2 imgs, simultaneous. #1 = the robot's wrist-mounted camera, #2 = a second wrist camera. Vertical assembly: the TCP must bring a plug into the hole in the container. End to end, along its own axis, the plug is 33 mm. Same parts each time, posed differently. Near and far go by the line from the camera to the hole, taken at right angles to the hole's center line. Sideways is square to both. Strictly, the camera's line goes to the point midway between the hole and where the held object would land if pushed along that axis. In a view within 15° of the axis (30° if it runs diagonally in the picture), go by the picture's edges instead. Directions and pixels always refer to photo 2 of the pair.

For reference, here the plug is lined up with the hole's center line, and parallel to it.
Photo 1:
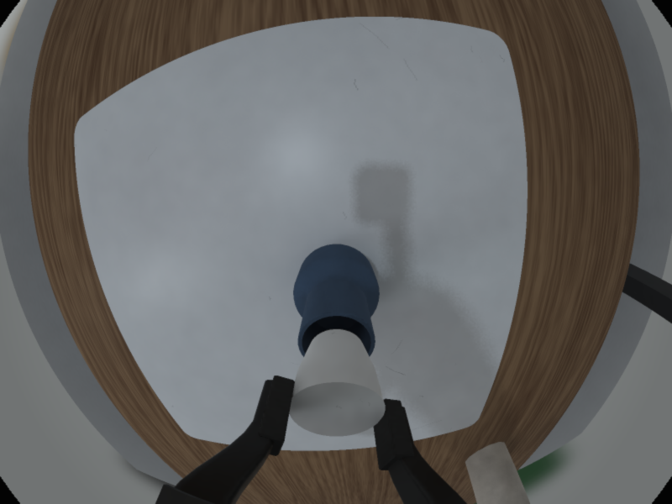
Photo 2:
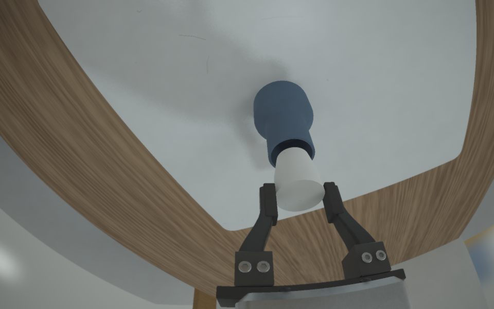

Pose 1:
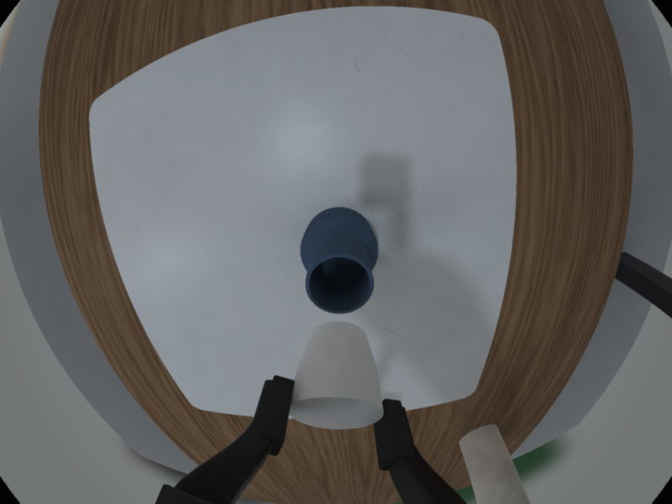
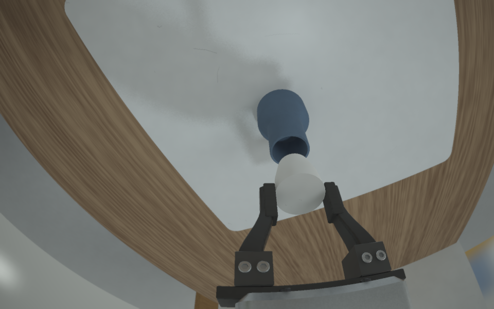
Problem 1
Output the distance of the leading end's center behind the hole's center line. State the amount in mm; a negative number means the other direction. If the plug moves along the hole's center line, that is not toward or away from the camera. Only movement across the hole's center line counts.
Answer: -8.7
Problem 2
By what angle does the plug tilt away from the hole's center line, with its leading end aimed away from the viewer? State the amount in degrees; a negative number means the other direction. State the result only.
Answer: 12
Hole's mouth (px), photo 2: [290, 151]
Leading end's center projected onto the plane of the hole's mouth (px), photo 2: [288, 143]

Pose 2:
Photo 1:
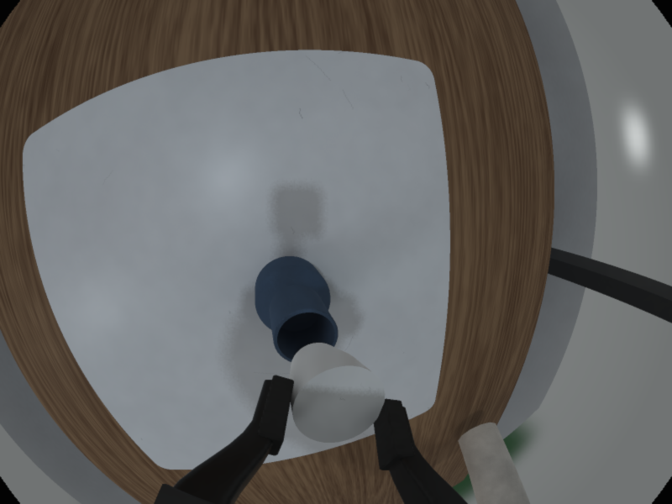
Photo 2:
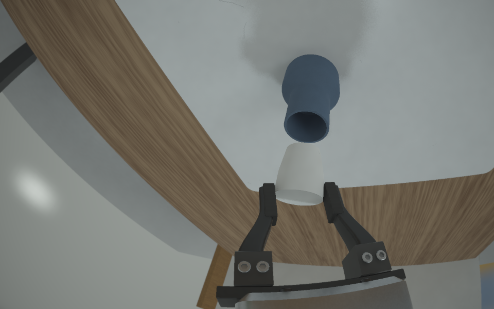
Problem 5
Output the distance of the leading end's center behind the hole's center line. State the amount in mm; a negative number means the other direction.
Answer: -0.1
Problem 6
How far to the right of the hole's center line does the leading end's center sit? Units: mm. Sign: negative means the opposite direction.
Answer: 0.2
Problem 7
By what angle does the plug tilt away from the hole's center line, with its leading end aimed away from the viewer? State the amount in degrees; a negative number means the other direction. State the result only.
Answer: -13
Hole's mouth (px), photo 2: [306, 127]
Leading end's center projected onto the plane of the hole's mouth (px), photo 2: [306, 127]

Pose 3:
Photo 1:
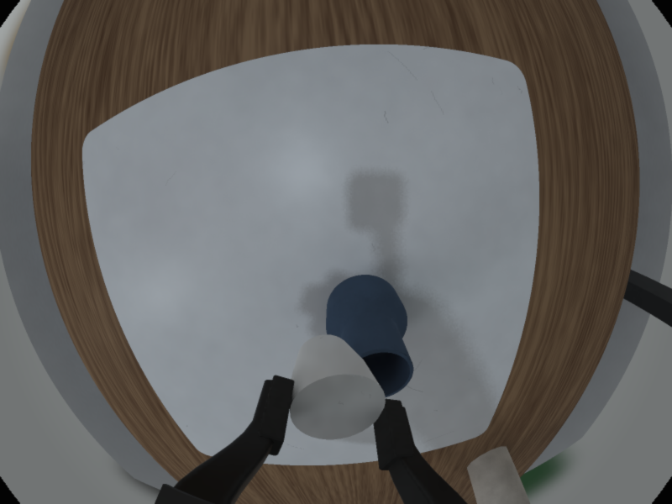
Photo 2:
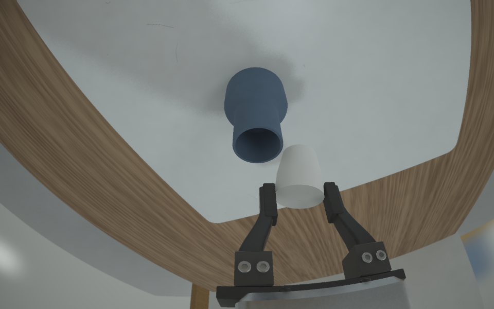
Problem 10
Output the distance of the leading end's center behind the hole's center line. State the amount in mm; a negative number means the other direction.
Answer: 11.6
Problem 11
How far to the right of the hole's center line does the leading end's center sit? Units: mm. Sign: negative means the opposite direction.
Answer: 26.7
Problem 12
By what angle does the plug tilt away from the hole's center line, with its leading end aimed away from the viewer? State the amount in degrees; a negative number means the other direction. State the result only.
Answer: -7
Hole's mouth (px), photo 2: [257, 145]
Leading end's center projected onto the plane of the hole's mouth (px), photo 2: [298, 152]

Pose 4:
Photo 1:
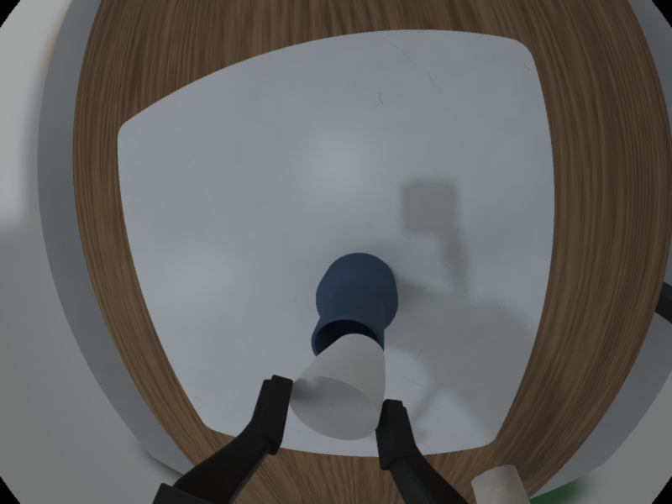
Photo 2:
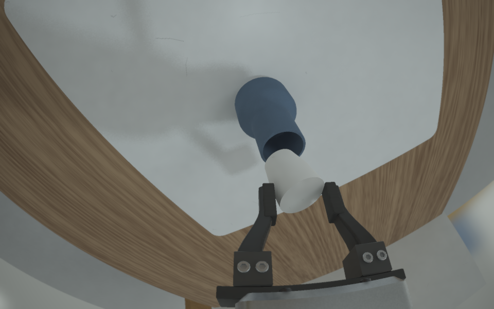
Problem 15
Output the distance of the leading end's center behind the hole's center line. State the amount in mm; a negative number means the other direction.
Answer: 1.9
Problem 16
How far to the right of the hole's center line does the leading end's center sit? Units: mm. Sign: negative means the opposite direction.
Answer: -6.0
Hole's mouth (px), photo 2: [283, 149]
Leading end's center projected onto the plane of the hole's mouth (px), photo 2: [276, 154]
